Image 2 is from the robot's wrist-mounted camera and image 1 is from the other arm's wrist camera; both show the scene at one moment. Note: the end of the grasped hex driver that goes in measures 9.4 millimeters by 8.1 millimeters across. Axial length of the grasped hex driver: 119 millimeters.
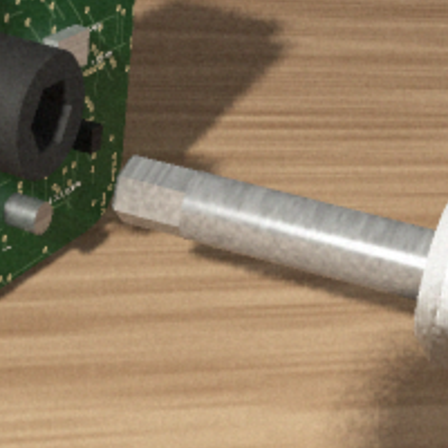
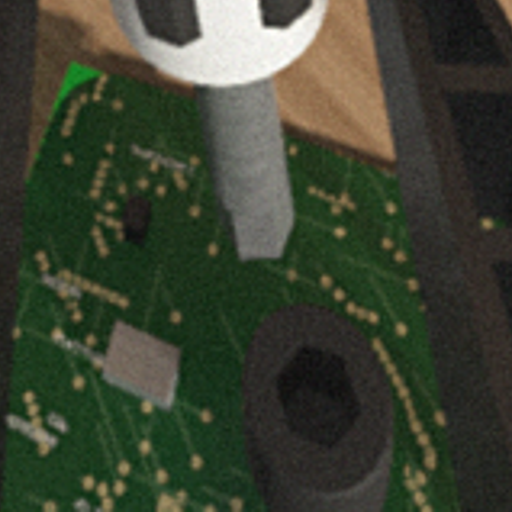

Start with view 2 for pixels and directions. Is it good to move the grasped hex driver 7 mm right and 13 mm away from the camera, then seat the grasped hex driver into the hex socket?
No. That move goes the wrong way. Tilt the grasped hex driver's rear end 5 degrees right, pivoting on its tip. Twist it 18 degrees clockwise, as seen from its rear end. Move the grasped hex driver 7 mm right and 13 mm towards the camera. Then guide it straight in.
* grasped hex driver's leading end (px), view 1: (124, 187)
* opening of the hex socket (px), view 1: (51, 116)
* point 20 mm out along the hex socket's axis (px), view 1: (191, 156)
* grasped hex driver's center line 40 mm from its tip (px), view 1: (410, 261)
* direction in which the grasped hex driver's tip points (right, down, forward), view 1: [-0.93, -0.26, 0.26]
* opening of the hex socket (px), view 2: (316, 393)
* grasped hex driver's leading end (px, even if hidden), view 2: (256, 222)
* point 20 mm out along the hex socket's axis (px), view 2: (318, 301)
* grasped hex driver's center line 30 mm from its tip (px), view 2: (231, 67)
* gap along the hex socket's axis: 6 mm
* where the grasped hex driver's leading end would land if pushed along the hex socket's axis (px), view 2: (257, 250)
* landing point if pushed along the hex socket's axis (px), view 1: (83, 175)
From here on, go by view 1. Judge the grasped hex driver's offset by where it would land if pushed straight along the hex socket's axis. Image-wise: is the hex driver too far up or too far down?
Too far down
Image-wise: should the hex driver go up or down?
Up
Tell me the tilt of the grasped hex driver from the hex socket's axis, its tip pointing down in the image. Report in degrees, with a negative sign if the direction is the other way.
2
